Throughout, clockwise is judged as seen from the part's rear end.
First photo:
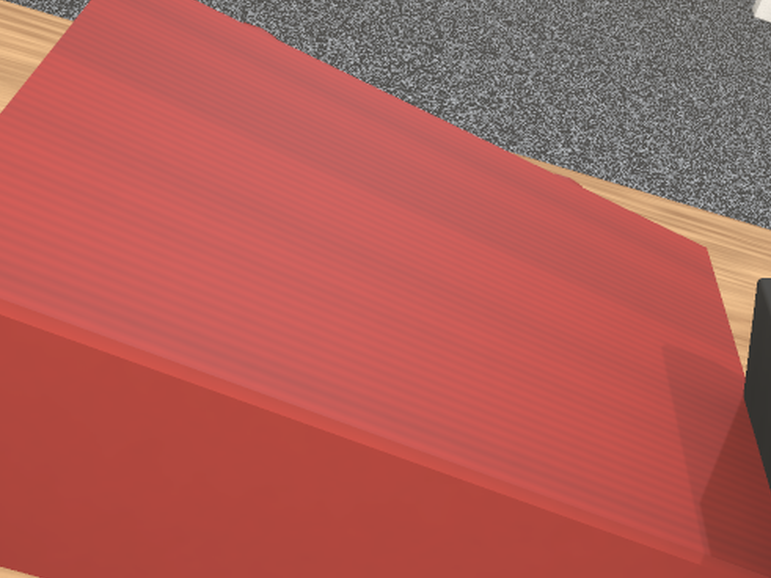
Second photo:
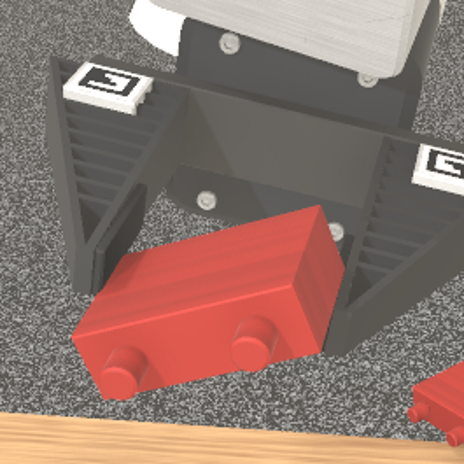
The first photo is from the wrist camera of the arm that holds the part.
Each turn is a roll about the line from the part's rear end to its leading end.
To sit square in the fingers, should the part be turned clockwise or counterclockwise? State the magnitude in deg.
counterclockwise, 30°

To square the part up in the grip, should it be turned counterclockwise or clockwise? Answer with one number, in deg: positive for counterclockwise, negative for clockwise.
30
